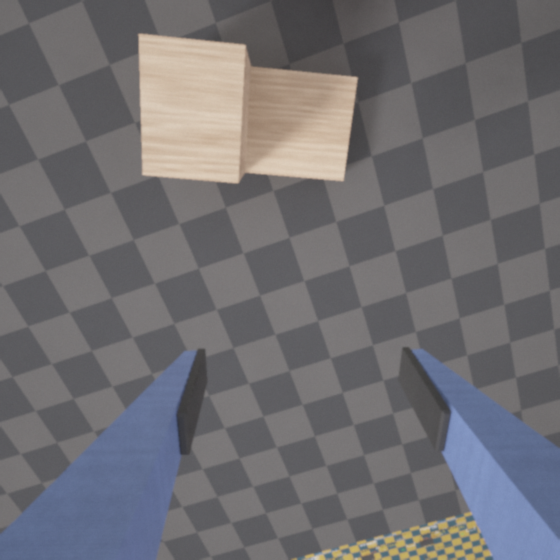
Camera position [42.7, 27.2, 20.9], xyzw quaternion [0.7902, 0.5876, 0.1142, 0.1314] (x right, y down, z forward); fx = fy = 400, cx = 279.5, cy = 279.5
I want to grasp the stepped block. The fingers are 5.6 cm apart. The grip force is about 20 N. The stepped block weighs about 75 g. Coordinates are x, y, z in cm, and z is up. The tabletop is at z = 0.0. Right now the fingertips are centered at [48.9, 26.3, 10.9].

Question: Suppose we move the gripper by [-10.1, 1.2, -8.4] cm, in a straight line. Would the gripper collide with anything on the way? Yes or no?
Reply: Yes
